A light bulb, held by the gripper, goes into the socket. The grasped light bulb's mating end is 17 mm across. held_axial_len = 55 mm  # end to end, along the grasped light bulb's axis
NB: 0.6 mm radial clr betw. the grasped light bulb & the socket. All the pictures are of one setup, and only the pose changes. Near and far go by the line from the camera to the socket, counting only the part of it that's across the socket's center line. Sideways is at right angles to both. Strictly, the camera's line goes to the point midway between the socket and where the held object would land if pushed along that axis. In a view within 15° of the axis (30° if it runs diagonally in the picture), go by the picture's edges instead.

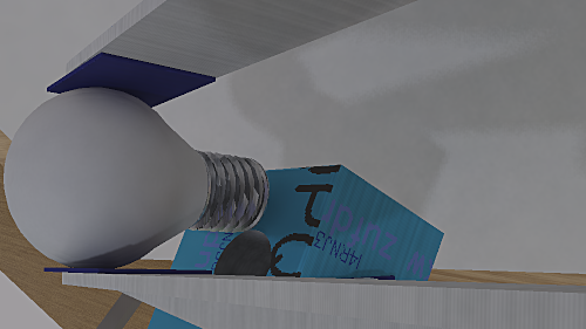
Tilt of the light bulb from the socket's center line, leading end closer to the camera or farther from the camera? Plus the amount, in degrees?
Farther, 9 deg
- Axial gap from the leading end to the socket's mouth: 4.5 mm

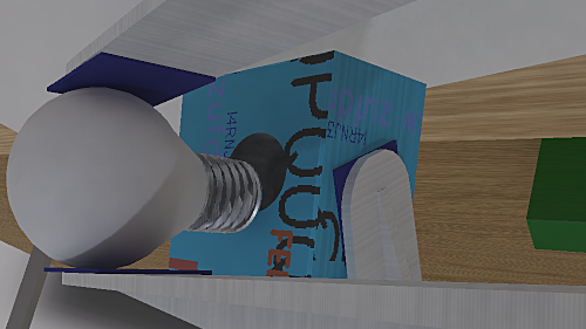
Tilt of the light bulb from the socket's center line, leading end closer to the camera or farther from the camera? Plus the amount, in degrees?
0 deg
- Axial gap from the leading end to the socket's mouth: 3.8 mm
